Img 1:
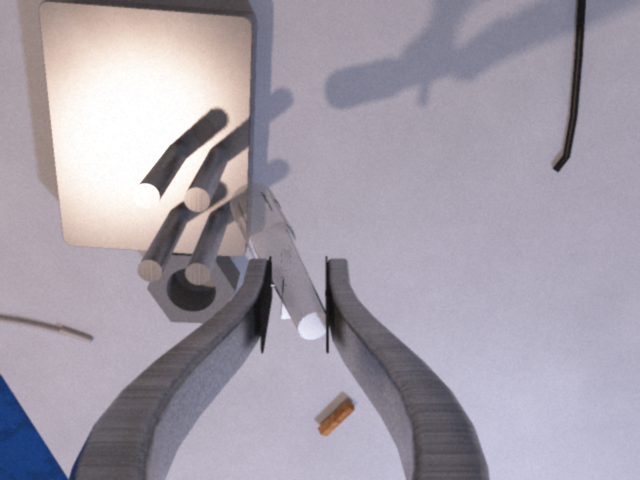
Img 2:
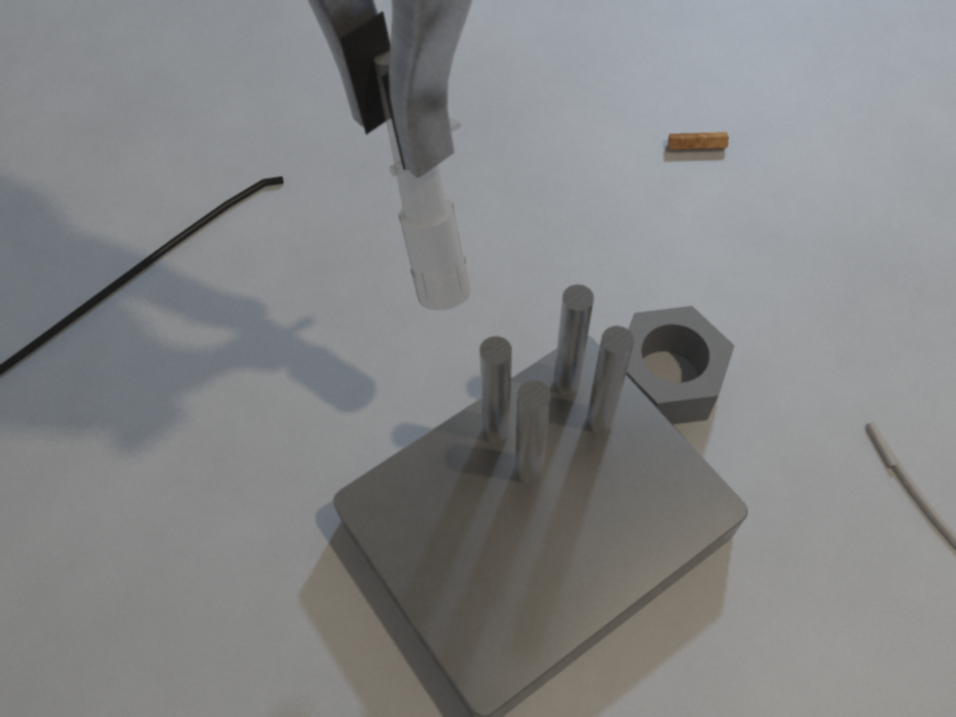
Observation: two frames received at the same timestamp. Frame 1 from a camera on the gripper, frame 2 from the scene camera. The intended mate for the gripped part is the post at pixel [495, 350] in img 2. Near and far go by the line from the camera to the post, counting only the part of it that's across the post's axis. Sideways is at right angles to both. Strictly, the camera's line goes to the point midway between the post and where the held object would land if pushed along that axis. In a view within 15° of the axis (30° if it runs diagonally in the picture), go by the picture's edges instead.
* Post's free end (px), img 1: (196, 199)
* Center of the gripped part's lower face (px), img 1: (252, 203)
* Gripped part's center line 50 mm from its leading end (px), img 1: (289, 277)
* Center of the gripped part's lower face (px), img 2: (444, 293)
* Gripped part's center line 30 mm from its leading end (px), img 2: (425, 208)
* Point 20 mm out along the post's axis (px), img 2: (495, 313)
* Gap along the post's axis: 7.5 mm
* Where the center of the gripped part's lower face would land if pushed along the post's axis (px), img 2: (445, 307)
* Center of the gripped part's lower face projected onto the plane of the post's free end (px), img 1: (254, 195)
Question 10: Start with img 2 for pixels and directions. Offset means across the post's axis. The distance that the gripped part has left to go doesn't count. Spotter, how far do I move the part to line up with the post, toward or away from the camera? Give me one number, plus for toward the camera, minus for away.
+16.1 mm
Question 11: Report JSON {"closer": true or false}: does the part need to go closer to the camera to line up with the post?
{"closer": true}
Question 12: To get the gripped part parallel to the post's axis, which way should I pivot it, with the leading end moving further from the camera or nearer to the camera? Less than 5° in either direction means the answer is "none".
Further
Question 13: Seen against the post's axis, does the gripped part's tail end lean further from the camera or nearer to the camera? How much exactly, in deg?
Further, 18°
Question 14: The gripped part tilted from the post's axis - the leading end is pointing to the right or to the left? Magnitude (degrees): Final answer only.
Right, 6°
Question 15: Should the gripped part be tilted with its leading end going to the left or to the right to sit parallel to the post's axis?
Left
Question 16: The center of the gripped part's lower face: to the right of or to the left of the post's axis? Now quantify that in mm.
Left, 14.3 mm
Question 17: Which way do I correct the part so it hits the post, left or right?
right
